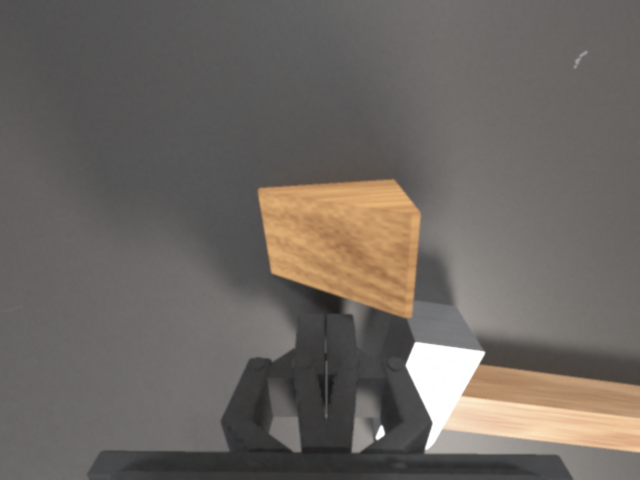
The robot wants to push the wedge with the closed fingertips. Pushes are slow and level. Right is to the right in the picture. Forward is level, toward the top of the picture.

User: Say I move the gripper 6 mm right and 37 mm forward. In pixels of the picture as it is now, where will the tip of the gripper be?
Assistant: (342, 259)

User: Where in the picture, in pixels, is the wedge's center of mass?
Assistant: (348, 239)

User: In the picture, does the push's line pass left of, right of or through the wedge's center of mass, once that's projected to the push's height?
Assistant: Through it

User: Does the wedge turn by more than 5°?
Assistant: No
